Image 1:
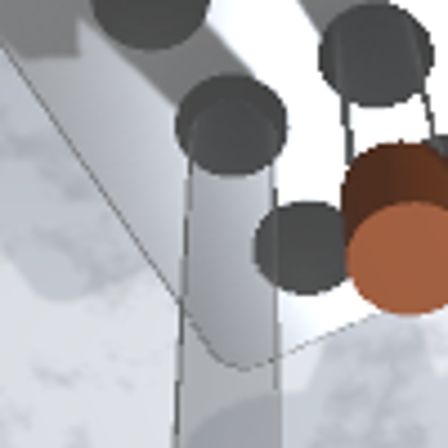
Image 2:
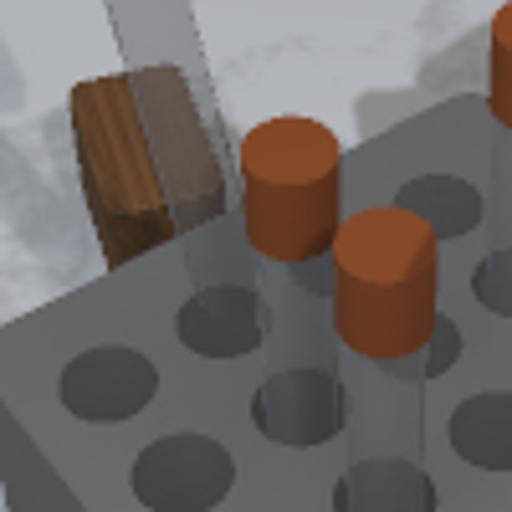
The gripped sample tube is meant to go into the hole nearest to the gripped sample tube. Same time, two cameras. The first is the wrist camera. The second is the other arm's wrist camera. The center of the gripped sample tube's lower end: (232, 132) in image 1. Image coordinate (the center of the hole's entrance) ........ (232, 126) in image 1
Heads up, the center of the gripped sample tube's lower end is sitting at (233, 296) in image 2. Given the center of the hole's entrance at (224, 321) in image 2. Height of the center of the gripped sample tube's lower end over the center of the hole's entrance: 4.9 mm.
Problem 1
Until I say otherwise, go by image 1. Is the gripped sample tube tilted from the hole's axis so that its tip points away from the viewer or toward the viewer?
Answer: Toward

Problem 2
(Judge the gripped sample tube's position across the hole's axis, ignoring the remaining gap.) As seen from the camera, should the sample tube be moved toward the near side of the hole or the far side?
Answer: far

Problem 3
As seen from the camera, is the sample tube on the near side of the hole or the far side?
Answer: near

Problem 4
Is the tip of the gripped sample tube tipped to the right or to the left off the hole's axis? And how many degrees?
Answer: 0.0°
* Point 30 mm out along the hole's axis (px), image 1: (229, 257)
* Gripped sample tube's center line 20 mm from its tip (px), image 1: (230, 242)
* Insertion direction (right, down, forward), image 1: [0.00, -0.67, 0.74]
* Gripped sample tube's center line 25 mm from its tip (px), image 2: (194, 163)
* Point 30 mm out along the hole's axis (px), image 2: (210, 159)
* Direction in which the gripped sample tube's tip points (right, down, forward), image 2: [0.13, 0.68, 0.72]
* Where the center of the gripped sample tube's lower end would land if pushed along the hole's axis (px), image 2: (235, 320)
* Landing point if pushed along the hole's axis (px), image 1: (233, 114)

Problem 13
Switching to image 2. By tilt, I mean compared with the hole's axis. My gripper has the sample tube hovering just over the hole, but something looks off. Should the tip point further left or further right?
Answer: Further left.
